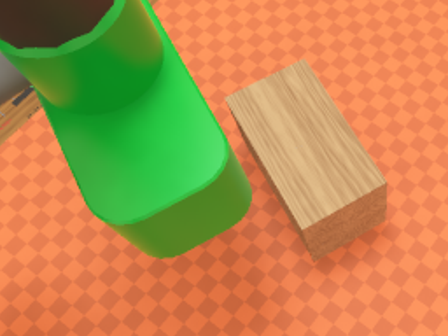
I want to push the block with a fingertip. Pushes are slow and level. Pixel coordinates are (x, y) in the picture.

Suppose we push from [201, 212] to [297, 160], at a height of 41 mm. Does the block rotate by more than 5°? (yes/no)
no

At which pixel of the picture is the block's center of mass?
[309, 162]

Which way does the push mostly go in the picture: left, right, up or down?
right
